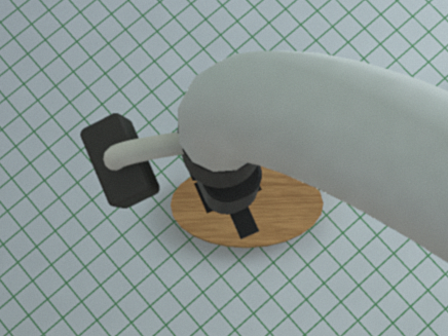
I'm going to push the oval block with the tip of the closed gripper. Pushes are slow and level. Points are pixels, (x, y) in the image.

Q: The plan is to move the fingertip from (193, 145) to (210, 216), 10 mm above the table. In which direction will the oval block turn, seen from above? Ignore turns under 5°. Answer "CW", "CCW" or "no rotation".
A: CCW

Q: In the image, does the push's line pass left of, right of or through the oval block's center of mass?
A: Left of it

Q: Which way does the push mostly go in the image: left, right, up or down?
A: down
